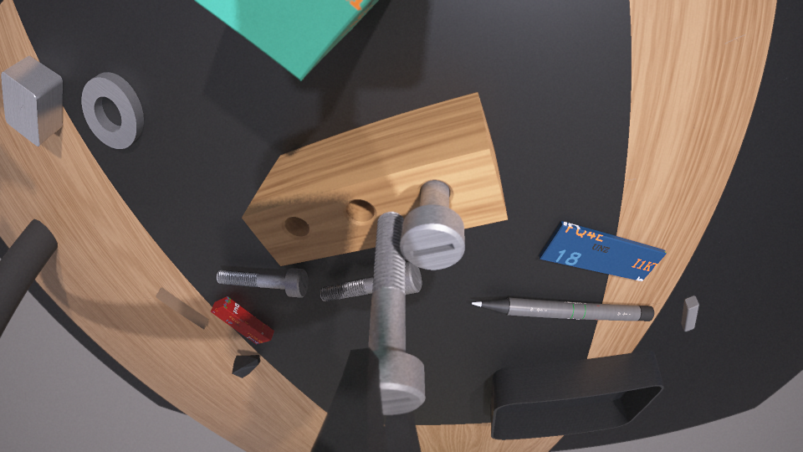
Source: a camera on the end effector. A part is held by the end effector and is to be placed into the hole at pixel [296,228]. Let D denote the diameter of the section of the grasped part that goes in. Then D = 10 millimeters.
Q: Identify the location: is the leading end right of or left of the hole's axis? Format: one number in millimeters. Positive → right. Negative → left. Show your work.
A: Leading end at (391,221), hole at (296,228)
Gap along the axis ≈ 4.1 mm
Pushed straight in, it lands at (392,214)
Its miss has a component of 87.6 px right
Scale that way ≈ 2.62 px/mm
Offset = 87.6 / 2.62 = 33.4 mm
Answer: 33.4
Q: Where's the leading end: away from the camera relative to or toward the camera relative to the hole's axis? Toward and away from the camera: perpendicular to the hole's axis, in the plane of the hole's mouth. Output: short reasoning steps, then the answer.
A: Leading end at (391,221), hole at (296,228)
Gap along the axis ≈ 4.1 mm
Pushed straight in, it lands at (392,214)
Its miss has a component of 43.5 px toward the camera
Scale that way ≈ 1.88 px/mm
Offset = 43.5 / 1.88 = 23.1 mm
Answer: toward
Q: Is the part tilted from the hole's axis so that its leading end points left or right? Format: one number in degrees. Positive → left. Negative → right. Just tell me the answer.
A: 4
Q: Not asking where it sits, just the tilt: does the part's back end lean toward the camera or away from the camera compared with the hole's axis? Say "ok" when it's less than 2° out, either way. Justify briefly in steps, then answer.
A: If it were straight, the part would be seen about 43° from end-on
It's seen about 40° from end-on
Its back end leans 43 - 40 = 3° toward the camera, so its leading end points away from the camera
Answer: toward
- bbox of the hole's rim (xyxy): [283, 218, 308, 238]
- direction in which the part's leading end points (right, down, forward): [0.00, -0.65, 0.76]
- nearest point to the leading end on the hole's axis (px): (293,235)
